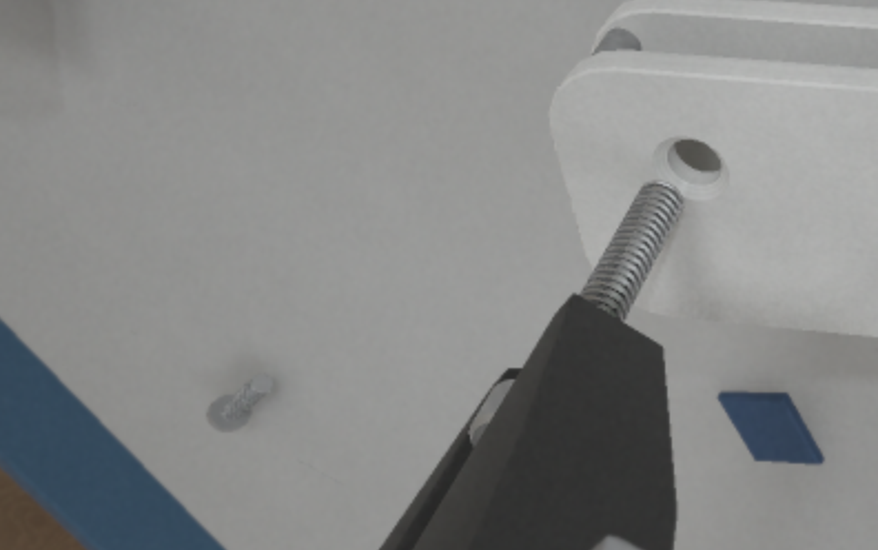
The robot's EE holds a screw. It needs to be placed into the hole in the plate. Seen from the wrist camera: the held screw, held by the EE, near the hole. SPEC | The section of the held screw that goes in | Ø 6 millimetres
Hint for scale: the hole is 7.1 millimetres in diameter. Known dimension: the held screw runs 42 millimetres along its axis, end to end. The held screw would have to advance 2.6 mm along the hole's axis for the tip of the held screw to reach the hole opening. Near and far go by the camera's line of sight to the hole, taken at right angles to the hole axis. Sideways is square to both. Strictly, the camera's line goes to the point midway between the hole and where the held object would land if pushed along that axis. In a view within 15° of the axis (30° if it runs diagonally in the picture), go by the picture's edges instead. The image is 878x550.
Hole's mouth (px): (691, 169)
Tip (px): (663, 197)
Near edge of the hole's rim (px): (701, 150)
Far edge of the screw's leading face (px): (655, 211)
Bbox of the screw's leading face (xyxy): [641, 179, 685, 214]
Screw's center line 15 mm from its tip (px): (619, 276)
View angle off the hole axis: 41°
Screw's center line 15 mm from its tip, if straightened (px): (621, 273)
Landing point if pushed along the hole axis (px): (669, 184)
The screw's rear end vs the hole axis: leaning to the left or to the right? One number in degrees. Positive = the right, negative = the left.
0
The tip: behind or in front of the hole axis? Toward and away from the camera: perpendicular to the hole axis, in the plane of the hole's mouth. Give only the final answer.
Behind
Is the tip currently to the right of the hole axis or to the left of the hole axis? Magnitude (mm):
Left, 1.4 mm
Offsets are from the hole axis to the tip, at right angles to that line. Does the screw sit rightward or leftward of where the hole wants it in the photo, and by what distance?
Leftward, 1.4 mm
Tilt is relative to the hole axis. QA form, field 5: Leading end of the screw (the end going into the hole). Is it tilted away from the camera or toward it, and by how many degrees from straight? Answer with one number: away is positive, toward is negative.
-2°
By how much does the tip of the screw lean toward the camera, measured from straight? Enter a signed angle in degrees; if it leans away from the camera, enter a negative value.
2°
